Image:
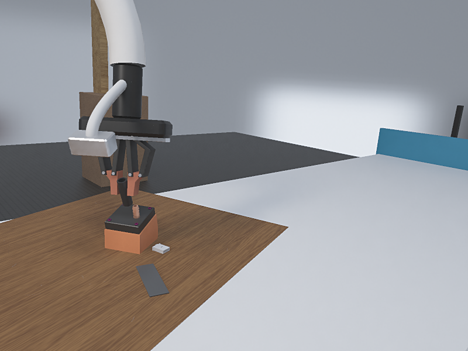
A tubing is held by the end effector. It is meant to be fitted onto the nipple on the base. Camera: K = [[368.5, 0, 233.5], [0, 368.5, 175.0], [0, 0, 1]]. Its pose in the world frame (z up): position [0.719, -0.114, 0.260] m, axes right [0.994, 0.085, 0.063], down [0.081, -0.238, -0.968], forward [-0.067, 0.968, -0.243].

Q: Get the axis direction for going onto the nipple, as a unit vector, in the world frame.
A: [0.04, 0.24, -0.97]
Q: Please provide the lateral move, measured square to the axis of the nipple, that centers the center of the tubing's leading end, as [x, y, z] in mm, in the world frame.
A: [11.5, -1.5, 0.1]
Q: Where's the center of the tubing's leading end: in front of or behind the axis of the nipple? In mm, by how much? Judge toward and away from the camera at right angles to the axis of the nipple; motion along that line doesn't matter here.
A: Unclear from this view: probably between 4 mm in front and 9 mm behind. A closer look or another angle would help.
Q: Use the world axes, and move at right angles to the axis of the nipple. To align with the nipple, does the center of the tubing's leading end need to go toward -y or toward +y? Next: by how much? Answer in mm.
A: Unclear from this view: somewhere between 9 mm -y and 2 mm +y. A closer look or another angle would help.
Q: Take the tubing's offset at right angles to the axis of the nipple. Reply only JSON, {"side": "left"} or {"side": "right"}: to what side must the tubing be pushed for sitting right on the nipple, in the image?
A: {"side": "right"}
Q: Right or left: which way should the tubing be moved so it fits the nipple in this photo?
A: right
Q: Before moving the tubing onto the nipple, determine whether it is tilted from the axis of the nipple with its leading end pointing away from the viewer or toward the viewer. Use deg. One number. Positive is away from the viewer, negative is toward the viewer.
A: 5
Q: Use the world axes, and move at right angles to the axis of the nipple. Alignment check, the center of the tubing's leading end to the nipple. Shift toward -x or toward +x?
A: +x
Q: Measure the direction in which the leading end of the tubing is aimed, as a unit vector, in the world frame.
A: [0.08, 0.35, -0.94]
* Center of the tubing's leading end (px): (128, 203)
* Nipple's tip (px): (135, 205)
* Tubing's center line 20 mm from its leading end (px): (125, 193)
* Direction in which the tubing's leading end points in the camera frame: [0.05, 0.83, 0.56]
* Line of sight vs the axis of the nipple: 59°
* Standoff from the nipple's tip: 2 mm
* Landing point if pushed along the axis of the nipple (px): (128, 205)
